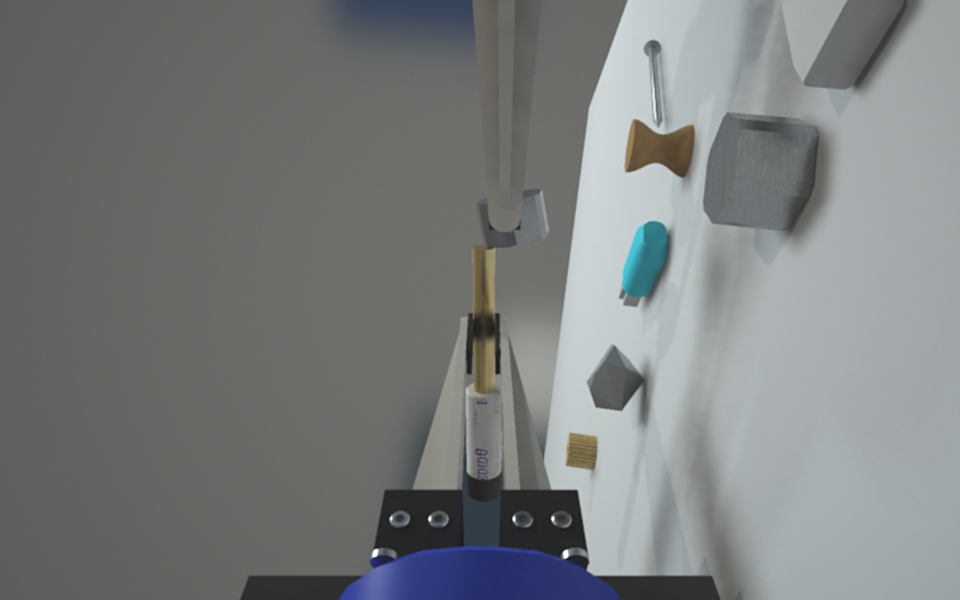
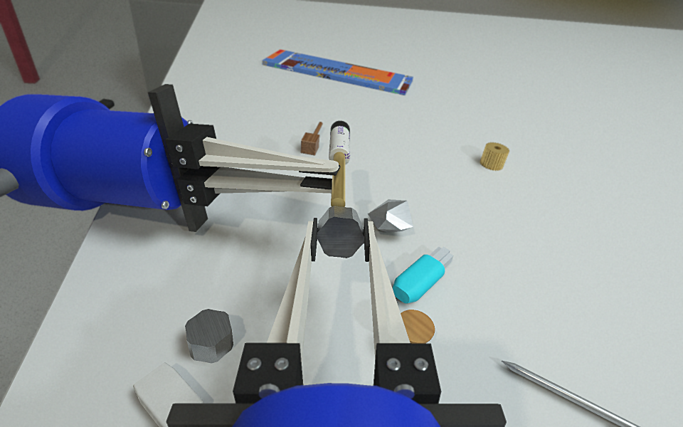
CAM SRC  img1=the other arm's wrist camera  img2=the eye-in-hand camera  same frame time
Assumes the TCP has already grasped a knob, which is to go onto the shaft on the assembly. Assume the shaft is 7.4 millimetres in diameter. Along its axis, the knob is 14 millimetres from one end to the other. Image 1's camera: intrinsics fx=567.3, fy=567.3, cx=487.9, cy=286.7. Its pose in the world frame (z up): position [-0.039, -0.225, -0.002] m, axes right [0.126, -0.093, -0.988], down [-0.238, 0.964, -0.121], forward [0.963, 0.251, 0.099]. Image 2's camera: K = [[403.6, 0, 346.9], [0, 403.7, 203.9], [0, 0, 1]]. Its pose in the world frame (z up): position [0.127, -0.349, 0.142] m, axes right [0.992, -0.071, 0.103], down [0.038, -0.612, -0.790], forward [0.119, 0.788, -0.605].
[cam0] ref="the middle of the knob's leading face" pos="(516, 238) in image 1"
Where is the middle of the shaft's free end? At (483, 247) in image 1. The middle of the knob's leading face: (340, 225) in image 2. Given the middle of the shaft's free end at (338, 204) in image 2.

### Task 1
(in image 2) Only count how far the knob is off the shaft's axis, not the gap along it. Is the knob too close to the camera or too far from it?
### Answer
Too far
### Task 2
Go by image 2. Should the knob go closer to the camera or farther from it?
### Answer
Closer
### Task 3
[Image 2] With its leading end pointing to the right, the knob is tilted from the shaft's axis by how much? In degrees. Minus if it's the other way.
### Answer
-1
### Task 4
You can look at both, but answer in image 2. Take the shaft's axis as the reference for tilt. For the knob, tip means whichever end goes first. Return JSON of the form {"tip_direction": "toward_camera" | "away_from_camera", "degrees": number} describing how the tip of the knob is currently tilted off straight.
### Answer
{"tip_direction": "away_from_camera", "degrees": 11}
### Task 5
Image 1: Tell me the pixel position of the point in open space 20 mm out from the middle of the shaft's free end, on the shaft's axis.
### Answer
(483, 187)
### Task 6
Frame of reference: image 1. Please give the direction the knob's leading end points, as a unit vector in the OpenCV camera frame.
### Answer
[0.19, 0.94, 0.28]
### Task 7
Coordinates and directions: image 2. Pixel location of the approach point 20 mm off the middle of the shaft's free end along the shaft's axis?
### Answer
(337, 227)
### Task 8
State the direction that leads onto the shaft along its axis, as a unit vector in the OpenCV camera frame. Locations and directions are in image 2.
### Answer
[0.00, -0.54, 0.84]
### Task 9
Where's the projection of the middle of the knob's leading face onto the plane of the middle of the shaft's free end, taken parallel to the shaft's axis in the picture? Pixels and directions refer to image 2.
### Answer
(340, 222)
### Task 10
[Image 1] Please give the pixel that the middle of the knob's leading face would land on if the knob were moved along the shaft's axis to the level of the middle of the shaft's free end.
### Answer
(516, 246)
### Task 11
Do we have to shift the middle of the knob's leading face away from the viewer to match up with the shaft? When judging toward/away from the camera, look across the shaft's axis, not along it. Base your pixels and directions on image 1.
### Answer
No
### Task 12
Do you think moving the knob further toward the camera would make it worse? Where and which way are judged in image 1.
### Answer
No
